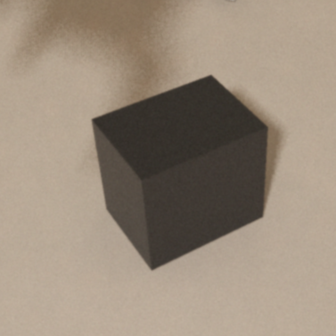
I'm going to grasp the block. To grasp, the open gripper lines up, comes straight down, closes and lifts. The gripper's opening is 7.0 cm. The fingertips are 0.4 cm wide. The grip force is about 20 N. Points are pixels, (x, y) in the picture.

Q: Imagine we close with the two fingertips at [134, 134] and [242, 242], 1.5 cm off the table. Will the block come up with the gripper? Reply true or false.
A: true
